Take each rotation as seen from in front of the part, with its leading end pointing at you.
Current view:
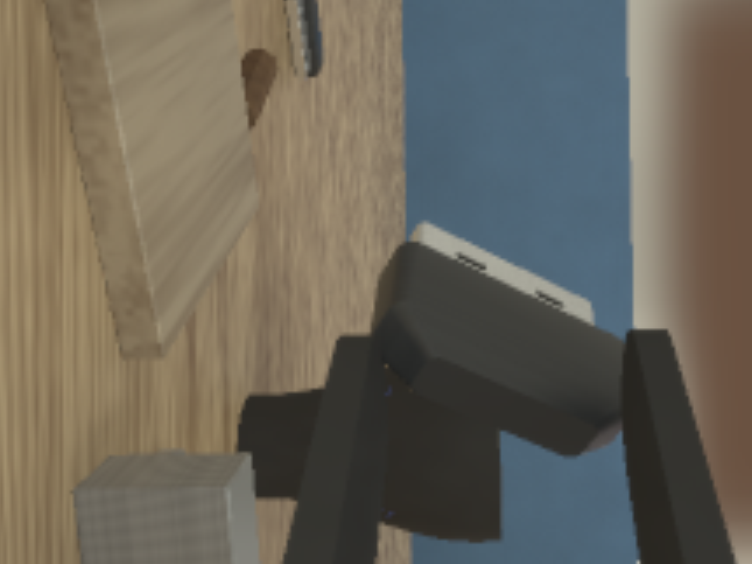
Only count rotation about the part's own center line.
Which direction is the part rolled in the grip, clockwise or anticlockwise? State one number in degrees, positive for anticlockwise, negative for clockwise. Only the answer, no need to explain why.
32
